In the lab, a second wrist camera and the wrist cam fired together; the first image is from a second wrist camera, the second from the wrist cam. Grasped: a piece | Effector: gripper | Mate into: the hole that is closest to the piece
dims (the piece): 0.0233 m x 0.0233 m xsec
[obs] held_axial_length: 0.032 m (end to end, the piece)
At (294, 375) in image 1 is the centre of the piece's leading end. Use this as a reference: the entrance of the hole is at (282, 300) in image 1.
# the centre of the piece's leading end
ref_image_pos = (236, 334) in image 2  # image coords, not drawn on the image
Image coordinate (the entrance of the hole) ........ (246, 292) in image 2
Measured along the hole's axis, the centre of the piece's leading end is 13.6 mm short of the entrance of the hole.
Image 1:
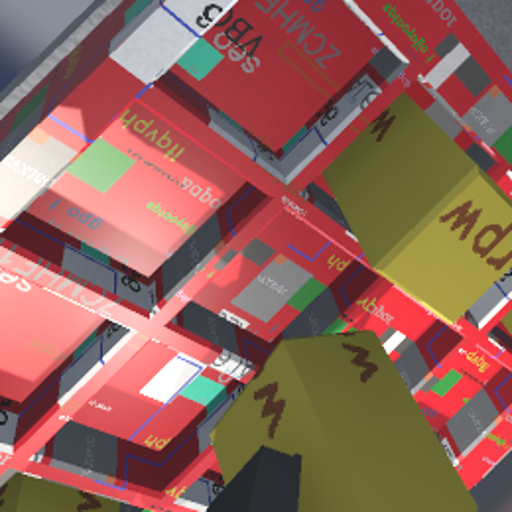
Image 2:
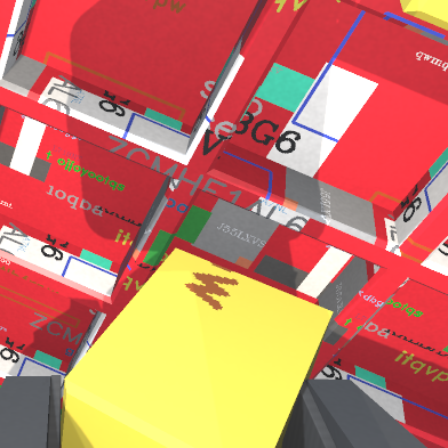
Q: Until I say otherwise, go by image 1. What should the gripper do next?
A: Swing the piece's tail end 8° to the left and 16° toward the viewer, pivoting on its leading end. Turn it 16° clockwise, as seen from its tail end. Shift the piece 3.9 mm toward the viewer. Then guide it straight in.
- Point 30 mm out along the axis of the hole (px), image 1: (327, 445)
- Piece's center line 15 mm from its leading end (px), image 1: (333, 461)
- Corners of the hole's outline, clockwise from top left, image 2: (200, 193), (381, 270), (286, 376), (133, 310)
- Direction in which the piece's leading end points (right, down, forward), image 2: [0.52, -0.41, 0.75]
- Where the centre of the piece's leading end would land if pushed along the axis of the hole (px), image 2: (243, 273)
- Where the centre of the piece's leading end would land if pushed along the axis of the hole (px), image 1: (277, 317)

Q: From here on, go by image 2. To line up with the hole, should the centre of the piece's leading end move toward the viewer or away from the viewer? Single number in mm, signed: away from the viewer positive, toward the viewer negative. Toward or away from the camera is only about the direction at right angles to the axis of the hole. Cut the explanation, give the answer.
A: 4.2

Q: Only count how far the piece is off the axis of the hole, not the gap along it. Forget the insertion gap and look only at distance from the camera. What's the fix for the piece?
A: Move it away from the camera.
